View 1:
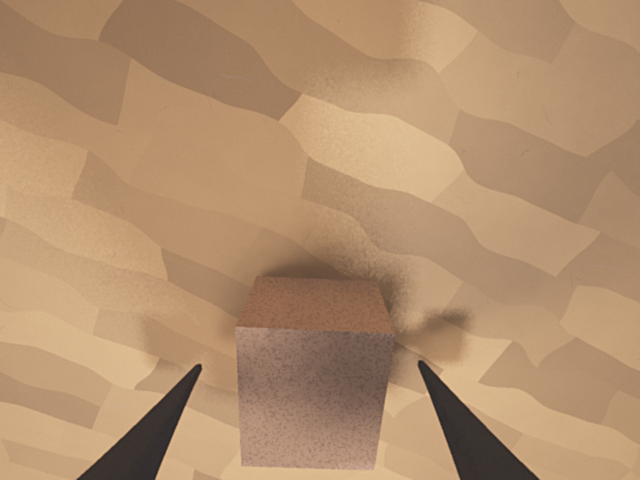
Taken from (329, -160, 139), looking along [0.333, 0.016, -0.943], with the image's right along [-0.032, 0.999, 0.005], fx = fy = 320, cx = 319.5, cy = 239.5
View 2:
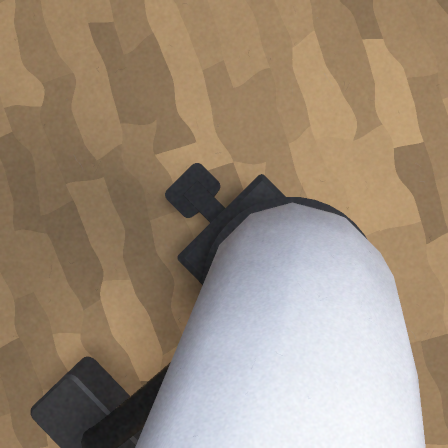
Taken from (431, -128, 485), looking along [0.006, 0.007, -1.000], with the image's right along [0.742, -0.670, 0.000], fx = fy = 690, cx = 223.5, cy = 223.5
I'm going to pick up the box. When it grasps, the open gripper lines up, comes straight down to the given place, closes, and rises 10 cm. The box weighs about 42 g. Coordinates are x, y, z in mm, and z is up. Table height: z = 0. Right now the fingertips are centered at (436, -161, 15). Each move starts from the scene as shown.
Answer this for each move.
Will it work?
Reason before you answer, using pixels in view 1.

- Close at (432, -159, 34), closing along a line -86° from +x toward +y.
Open fingertips: (191, 391) and (438, 384)
Their height above the table: 34 mm
Way in: clear.
The fingers overlap it by 7 mm from their tips.
Width at the pads: 57 mm
Once gripped, the pads press on it about 5° from head-on.
Weight: about 42 g
Center of mass: (312, 368), 2 mm horizontally from the middle of where it's gripped
The pads can hold that.
Answer: Yes

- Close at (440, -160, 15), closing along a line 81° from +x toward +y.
Open fingertips: (203, 356) and (414, 386)
Their height above the table: 15 mm
Way in: clear.
The fingers overlap it by 26 mm from their tips.
Width at the pads: 58 mm
Once gripped, the pads press on it about 5° from head-on.
Weight: about 42 g
Center of mass: (312, 368), 7 mm horizontally from the middle of where it's gripped
The pads can hold that.
Answer: Yes

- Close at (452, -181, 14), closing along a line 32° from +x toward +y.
Open fingertips: (206, 309) and (321, 452)
Their height above the table: 14 mm
Way in: clear.
The fingers overlap it by 28 mm from their tips.
They meet a corner or a slope.
That's too steep for friction to hold.
Answer: No
